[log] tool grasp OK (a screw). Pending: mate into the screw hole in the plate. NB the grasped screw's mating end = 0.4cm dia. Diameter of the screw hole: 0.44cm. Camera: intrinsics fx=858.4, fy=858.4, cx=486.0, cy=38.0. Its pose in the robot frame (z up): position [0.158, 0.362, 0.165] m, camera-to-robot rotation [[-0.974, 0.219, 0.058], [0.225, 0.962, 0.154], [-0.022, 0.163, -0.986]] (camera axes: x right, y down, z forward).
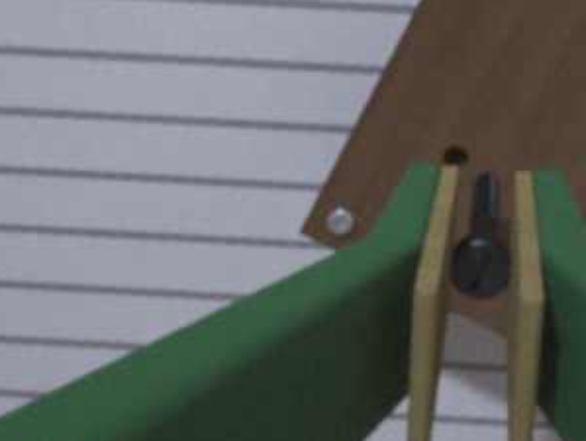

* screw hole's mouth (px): (455, 158)
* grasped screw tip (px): (486, 183)
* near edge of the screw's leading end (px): (488, 171)
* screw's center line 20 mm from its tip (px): (483, 233)
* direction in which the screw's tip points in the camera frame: [0.02, -0.17, 0.99]
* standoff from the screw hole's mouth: 9.1 mm
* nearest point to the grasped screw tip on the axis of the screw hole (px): (452, 176)
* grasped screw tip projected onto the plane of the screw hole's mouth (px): (487, 165)
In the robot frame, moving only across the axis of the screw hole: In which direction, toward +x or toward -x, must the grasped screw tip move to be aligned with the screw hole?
+x
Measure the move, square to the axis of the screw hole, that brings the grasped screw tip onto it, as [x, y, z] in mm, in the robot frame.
[4.9, -2.3, 0.0]
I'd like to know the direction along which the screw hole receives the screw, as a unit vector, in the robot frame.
[0.00, 0.00, -1.00]
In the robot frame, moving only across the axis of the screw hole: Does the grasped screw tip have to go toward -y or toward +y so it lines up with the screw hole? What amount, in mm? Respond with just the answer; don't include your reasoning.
2.3 mm -y
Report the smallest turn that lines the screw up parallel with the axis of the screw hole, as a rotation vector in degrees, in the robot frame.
[0, 0, 0]
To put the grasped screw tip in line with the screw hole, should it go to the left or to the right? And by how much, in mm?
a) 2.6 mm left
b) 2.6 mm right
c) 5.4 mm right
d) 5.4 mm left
d
